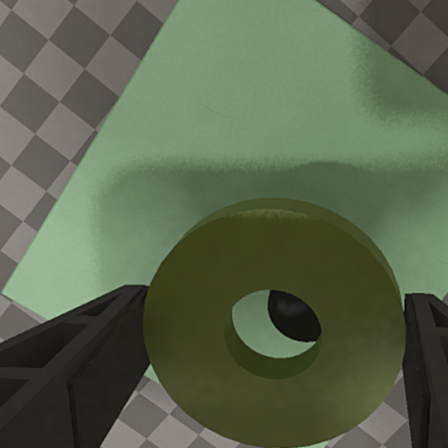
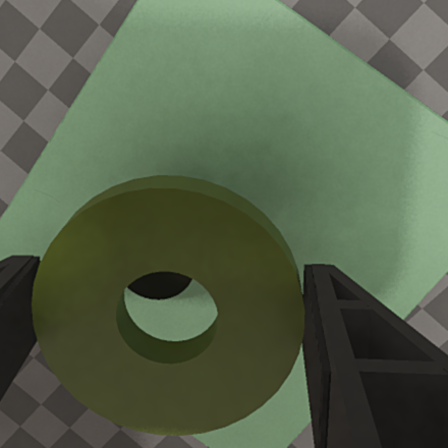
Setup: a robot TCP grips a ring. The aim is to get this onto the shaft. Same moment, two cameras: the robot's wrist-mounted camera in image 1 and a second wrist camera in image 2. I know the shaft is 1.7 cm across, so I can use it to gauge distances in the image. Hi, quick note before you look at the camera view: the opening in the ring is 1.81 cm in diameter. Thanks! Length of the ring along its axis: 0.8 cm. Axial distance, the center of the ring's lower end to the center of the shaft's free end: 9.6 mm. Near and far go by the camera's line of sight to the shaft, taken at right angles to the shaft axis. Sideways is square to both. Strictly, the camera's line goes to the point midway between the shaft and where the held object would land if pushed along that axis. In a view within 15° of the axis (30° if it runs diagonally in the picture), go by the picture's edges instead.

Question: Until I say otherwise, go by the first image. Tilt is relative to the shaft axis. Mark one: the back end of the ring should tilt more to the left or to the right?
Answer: right

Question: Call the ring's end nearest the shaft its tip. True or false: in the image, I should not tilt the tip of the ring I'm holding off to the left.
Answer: False

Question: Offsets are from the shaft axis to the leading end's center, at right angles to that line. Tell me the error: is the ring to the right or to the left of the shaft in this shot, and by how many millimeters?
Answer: To the left, 5.8 millimeters

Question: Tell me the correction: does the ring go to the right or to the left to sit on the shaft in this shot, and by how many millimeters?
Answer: To the right, 5.8 millimeters

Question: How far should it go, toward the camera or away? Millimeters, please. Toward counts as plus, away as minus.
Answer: -2.1 mm

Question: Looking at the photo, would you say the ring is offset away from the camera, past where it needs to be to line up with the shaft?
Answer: No
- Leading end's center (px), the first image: (278, 316)
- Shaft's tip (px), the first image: (307, 306)
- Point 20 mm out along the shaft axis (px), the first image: (306, 355)
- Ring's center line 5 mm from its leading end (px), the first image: (274, 328)
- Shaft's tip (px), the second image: (154, 262)
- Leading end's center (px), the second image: (172, 297)
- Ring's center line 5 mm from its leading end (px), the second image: (168, 311)
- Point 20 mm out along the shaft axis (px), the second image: (128, 311)
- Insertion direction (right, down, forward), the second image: [0.13, -0.25, 0.96]
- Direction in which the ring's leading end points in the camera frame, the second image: [0.06, -0.25, 0.97]
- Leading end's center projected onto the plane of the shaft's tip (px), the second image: (181, 275)
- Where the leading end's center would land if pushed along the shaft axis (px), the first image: (280, 295)
